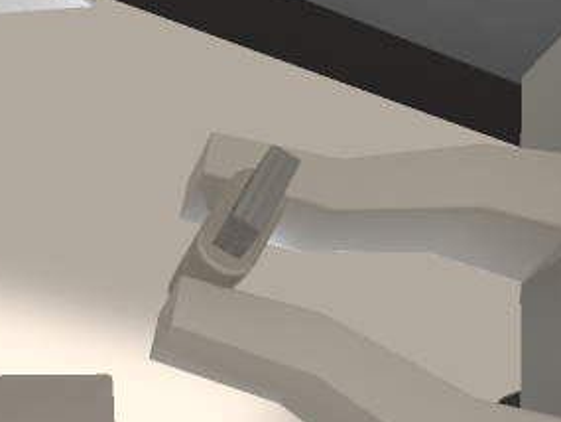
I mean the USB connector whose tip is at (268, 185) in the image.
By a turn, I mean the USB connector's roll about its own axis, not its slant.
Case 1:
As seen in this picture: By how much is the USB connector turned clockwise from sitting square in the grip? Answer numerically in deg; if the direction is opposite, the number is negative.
16.5

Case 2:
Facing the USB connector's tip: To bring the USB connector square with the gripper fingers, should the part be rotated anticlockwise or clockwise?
Anticlockwise

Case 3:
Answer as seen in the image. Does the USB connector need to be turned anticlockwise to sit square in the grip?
Yes
